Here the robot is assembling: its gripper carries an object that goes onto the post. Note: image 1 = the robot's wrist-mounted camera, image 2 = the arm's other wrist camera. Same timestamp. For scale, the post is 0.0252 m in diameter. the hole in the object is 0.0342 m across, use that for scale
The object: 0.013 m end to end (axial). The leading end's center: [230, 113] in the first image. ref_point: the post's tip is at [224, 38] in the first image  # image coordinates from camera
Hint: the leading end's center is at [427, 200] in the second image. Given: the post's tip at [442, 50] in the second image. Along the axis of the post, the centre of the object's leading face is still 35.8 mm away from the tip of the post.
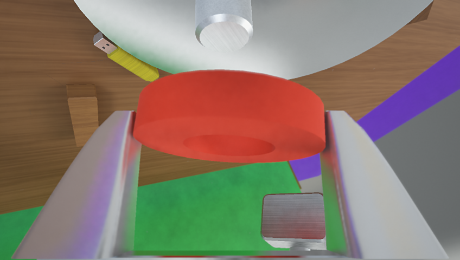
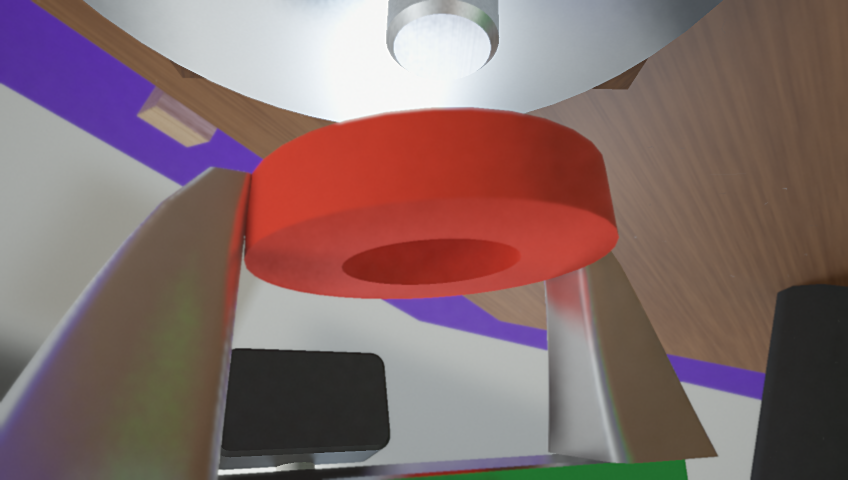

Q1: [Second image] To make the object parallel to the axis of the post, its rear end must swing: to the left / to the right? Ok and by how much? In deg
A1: 5 degrees left
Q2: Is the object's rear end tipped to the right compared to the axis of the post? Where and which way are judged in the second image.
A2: yes
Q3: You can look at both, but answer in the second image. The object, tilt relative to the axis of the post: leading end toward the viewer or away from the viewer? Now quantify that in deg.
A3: 1 degree toward
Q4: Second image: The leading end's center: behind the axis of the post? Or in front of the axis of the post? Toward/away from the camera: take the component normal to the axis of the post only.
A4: behind
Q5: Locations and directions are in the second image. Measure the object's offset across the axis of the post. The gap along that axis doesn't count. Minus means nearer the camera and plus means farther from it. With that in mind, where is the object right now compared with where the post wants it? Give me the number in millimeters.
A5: +1 mm
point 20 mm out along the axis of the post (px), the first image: [225, 79]
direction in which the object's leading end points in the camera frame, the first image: [0.06, -0.96, 0.28]
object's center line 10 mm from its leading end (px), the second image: [430, 248]
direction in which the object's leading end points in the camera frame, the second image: [-0.06, -0.95, 0.30]
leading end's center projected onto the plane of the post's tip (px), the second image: [431, 53]
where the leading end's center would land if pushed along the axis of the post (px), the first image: [228, 35]
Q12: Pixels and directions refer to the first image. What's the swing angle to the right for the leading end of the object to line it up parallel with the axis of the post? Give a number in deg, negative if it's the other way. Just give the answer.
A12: -5
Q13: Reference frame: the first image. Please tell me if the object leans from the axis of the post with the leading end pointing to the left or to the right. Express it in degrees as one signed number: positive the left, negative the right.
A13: -5
